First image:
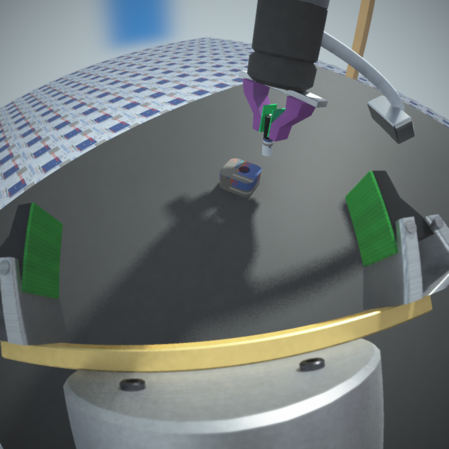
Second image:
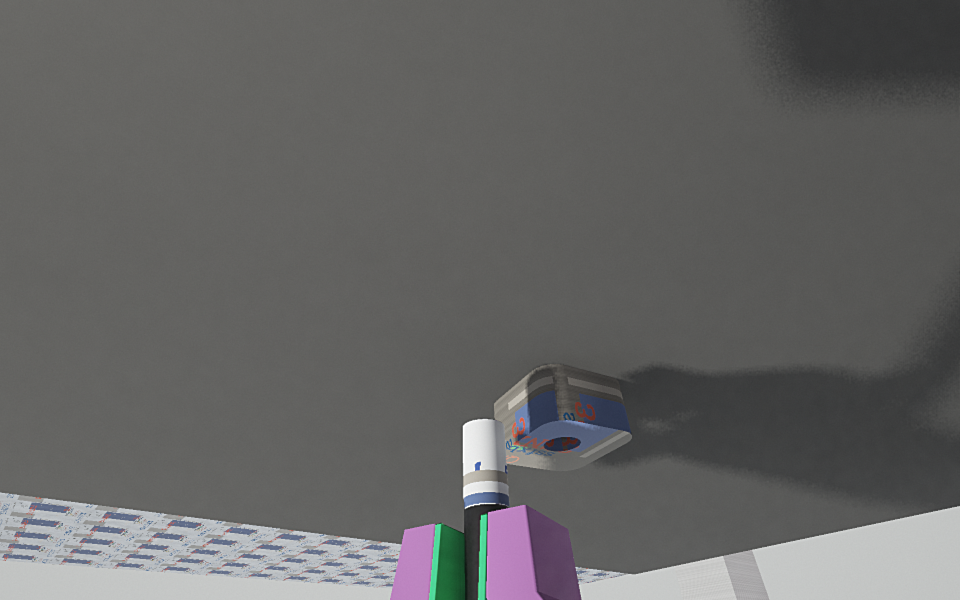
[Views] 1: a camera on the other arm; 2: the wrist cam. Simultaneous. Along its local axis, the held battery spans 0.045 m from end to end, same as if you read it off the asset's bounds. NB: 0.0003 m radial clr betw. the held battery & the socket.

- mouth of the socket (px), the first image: [244, 169]
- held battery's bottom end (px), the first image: [266, 154]
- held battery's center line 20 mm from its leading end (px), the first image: [268, 137]
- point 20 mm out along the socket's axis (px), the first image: [246, 152]
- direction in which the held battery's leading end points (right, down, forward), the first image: [0.01, 0.66, 0.75]
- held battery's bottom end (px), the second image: [483, 425]
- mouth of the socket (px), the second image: [562, 444]
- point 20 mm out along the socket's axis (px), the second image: [573, 515]
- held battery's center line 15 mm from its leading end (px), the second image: [485, 486]
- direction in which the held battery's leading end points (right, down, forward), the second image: [-0.03, -0.81, 0.59]
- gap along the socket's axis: 3.8 mm
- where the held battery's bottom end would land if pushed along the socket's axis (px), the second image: [482, 411]
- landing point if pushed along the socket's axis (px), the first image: [266, 156]
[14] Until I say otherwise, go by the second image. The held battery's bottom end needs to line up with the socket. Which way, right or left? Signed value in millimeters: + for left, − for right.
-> -20.7
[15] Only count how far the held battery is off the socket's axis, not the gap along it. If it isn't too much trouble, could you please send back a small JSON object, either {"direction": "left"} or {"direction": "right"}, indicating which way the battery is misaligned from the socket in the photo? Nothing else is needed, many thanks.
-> {"direction": "left"}
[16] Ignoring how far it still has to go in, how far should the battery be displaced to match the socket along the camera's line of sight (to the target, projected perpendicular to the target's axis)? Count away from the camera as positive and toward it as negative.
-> +27.1 mm
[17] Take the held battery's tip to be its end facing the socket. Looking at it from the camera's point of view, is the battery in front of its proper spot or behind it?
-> front
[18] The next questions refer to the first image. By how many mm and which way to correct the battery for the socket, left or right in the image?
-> 20.2 mm left
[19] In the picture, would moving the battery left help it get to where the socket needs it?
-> Yes
